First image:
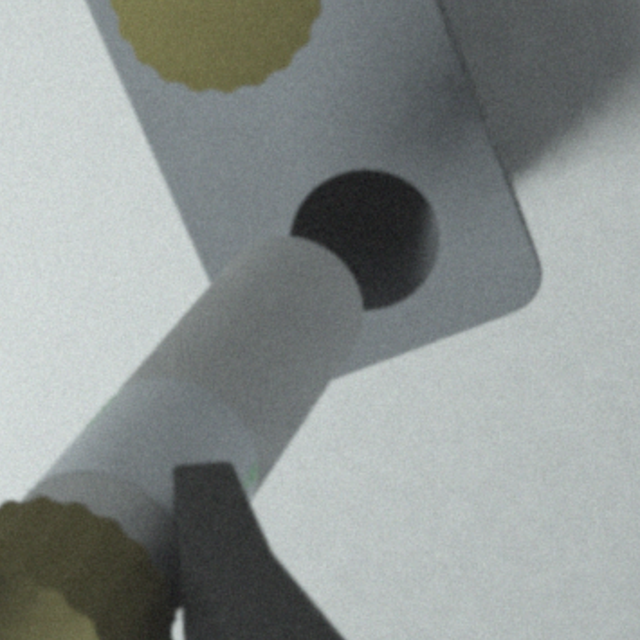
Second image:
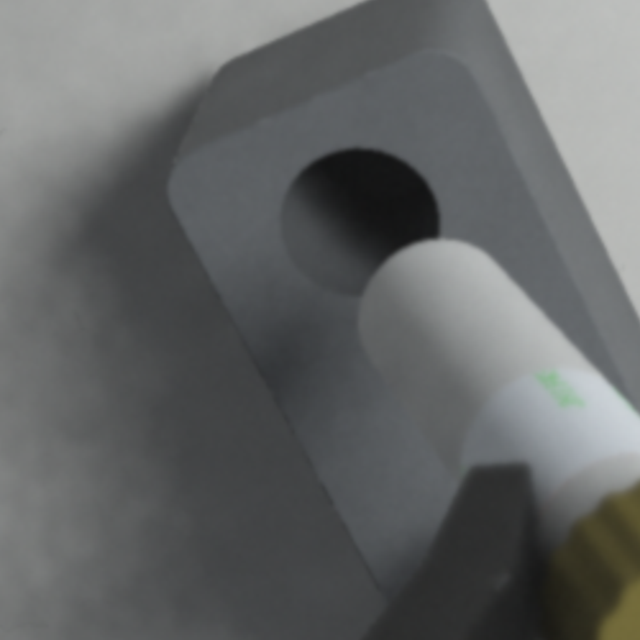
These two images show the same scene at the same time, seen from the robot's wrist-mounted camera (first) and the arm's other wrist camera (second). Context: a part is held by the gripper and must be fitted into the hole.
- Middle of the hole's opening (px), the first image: x=364, y=240
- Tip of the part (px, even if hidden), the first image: x=292, y=303
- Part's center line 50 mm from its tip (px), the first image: x=138, y=506
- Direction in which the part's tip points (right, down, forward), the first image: [0.30, -0.31, 0.90]
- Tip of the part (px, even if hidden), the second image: x=433, y=311
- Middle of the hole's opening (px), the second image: x=360, y=223
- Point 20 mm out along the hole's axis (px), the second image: x=348, y=284
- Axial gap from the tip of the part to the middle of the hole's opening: 0.025 m
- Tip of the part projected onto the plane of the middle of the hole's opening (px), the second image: x=441, y=233
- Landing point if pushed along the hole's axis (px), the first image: x=289, y=227
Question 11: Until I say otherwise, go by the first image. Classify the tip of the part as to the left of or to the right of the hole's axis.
Left
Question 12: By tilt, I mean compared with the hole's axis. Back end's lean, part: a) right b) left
b
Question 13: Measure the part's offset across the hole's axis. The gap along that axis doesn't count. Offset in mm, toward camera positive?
2 mm
